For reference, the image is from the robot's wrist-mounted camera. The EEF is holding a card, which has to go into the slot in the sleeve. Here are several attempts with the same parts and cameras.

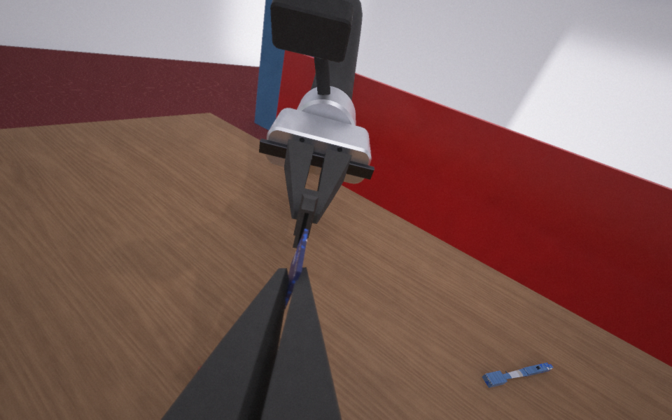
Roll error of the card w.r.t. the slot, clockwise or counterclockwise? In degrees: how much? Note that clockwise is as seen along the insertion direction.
Clockwise, 7.0°
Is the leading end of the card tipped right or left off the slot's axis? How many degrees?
0.0°
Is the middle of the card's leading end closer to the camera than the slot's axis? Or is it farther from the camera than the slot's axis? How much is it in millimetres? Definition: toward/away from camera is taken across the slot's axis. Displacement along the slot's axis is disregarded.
Closer, 2 mm
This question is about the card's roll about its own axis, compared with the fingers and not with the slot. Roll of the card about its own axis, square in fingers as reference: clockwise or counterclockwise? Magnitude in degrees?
Clockwise, 25.0°
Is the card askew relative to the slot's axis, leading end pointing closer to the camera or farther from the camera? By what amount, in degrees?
0.0°

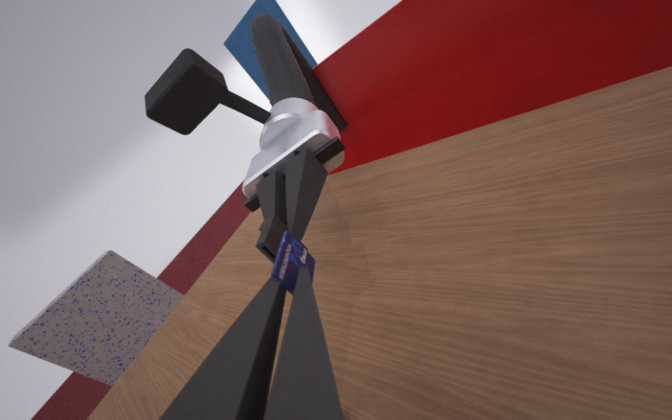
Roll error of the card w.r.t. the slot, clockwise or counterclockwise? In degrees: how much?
Clockwise, 0.6°
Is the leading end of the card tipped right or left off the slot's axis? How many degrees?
0.0°
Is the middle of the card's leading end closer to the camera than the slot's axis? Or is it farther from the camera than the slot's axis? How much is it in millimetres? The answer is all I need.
Closer, 14 mm
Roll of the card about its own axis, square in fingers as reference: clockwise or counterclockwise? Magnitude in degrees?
Counterclockwise, 31.3°
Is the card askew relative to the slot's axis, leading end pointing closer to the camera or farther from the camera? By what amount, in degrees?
0.0°

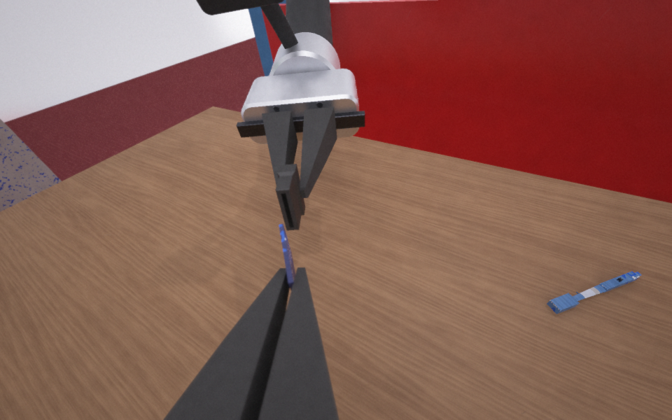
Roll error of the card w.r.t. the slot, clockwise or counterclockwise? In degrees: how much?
Clockwise, 1.6°
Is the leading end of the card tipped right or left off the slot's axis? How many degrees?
Left, 16.9°
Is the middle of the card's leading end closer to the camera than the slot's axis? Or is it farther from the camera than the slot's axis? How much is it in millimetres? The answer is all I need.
Farther, 4 mm
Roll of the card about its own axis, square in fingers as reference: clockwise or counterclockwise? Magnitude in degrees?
Clockwise, 1.4°
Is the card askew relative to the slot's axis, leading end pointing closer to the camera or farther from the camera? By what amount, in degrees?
Closer, 5.4°
